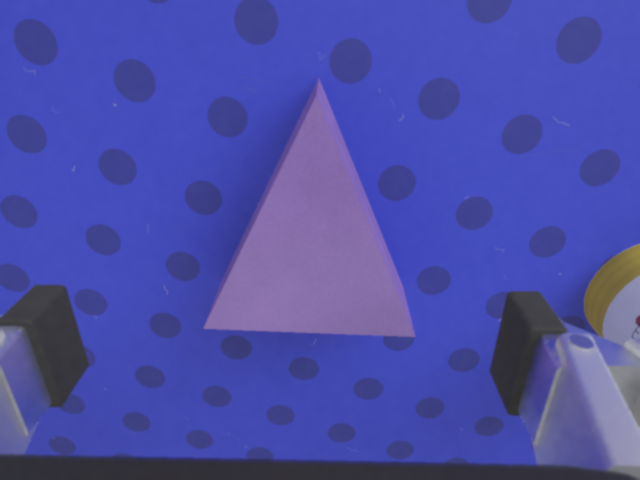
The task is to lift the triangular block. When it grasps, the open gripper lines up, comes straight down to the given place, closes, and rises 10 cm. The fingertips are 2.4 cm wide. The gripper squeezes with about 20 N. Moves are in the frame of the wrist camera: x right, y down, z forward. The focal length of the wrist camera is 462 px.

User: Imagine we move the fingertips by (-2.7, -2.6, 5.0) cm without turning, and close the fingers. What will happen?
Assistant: A finger hits the triangular block on the way in.

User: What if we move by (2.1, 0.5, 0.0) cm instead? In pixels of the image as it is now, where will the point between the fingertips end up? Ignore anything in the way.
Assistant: (368, 348)

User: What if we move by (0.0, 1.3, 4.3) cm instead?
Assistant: (295, 342)

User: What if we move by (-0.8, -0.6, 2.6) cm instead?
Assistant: (266, 294)

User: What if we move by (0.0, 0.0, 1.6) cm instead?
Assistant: (290, 319)

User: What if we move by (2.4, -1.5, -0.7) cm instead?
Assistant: (386, 273)
